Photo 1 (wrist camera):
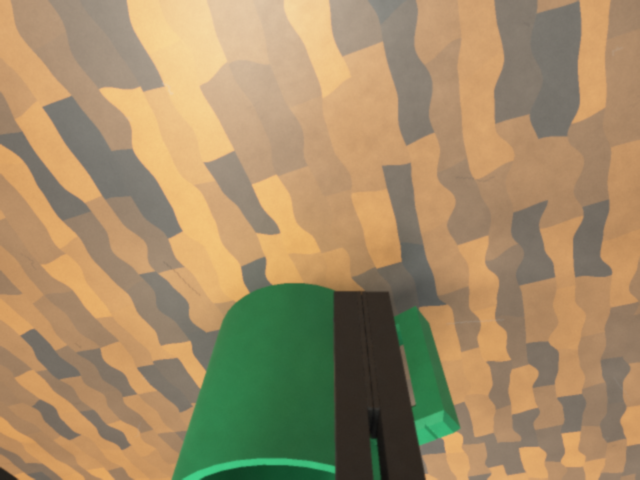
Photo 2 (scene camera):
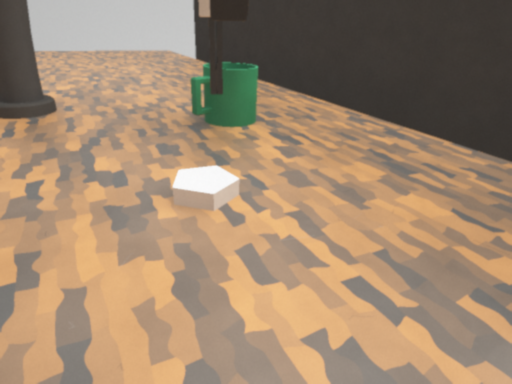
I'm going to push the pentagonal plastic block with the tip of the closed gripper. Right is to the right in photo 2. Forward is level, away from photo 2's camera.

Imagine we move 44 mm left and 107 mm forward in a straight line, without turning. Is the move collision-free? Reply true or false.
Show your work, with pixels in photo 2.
Path of the gripper's tip: (216, 93) to (196, 79)
Height above the table: 57 mm to 57 mm
After 37 mm, a finger hits the mug at (203, 82).
Answer: false
